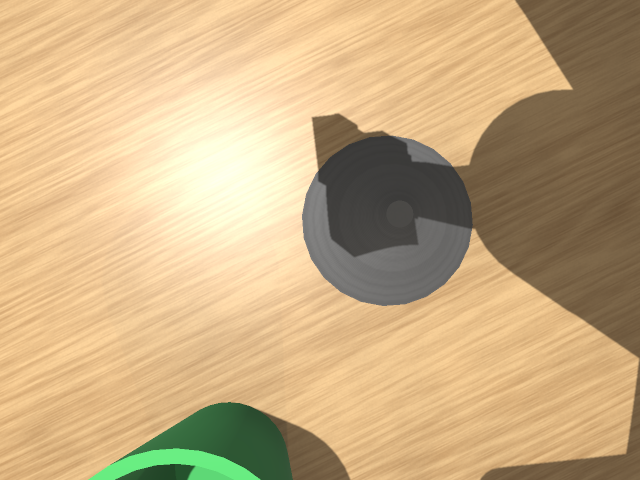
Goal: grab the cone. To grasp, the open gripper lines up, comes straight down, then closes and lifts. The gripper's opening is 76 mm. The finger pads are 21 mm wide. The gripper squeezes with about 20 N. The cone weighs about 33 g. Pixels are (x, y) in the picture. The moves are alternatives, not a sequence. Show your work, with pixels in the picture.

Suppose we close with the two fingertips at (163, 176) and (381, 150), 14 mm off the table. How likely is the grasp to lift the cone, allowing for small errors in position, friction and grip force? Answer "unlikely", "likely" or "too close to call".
Way in: a finger hits the cone at (388, 176).
Answer: unlikely

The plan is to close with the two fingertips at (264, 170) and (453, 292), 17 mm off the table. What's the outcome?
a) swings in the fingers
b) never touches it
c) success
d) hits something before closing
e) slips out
Way in: clear.
The fingers overlap it by 14 mm from their tips.
They meet a corner or a slope.
That's too steep for friction to hold.
Answer: e
